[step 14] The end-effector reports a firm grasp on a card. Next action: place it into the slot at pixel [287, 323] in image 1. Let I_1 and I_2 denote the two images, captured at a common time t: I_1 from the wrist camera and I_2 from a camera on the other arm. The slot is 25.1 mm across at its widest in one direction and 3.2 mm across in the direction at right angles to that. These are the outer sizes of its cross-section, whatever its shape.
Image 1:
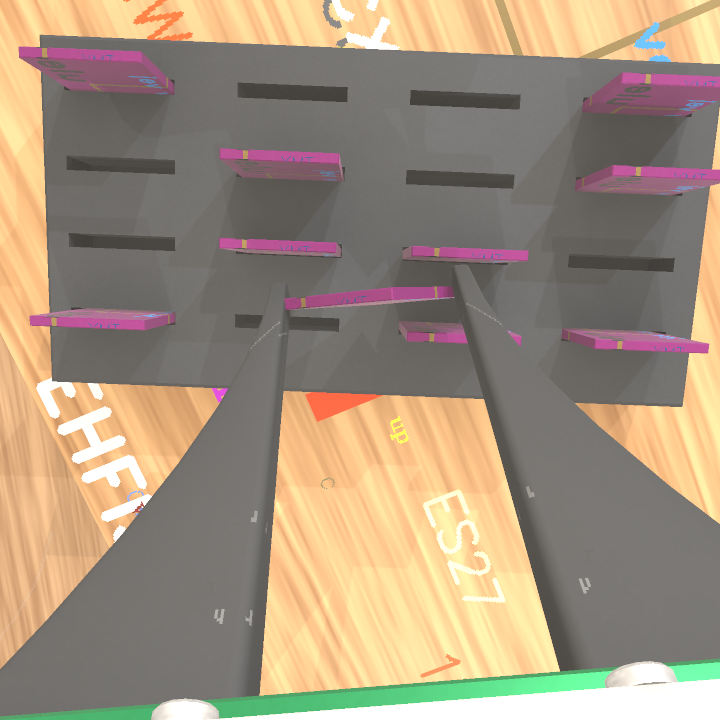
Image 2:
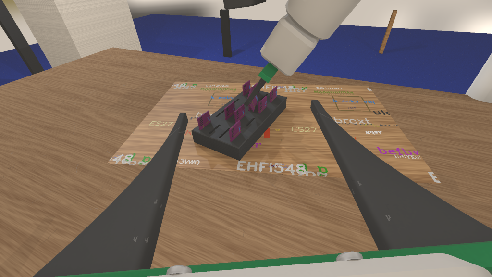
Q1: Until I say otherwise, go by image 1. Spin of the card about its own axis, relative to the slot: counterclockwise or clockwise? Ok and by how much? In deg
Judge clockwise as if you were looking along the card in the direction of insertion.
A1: Counterclockwise, 8°
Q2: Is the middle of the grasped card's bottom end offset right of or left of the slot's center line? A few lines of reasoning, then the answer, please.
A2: Leading end at [419, 296], slot at [287, 323]
Gap along the axis ≈ 11.8 mm
Pushed straight in, it lands at [414, 294]
Its miss has a component of 127.7 px right
Scale that way ≈ 4.16 px/mm
Offset = 127.7 / 4.16 = 30.7 mm
Final answer: Right
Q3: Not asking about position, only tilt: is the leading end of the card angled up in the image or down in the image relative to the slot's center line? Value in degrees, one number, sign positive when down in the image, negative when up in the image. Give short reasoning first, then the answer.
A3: Leading end at [419, 296]
30 mm back along its center line: [340, 299]
If it were straight, that would be at [436, 303]
The difference has a component of 2.6 px up in the image
At about 5.77 px/mm, that's 2.6 / 5.77 = 0.5 mm
Its tail end leans asin(0.5 / 30) = 1° that way, so its leading end points down in the image
Final answer: 1
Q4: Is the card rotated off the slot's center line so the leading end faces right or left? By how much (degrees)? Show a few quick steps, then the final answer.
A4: Leading end at [419, 296]
30 mm back along its center line: [340, 299]
If it were straight, that would be at [436, 303]
The difference has a component of 95.4 px left
At about 5.75 px/mm, that's 95.4 / 5.75 = 16.6 mm
Its tail end leans asin(16.6 / 30) = 34° that way, so its leading end points right
Final answer: Right, 34°
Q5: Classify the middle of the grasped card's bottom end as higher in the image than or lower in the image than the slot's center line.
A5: Higher
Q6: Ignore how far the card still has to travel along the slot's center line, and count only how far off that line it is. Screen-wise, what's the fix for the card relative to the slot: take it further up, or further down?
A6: Take it further down on the screen.
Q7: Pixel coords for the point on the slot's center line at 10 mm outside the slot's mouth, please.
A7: [281, 326]
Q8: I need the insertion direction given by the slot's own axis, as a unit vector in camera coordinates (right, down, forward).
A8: [0.00, -0.15, 0.99]
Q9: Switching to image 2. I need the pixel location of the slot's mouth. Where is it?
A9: [250, 122]
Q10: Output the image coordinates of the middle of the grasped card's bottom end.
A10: [255, 104]
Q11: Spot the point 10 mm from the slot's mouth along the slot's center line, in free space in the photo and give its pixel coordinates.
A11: [250, 116]
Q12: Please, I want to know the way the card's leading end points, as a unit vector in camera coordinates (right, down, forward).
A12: [0.30, 0.35, 0.89]
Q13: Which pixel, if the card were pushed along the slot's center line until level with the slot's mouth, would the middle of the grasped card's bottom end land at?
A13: [255, 111]
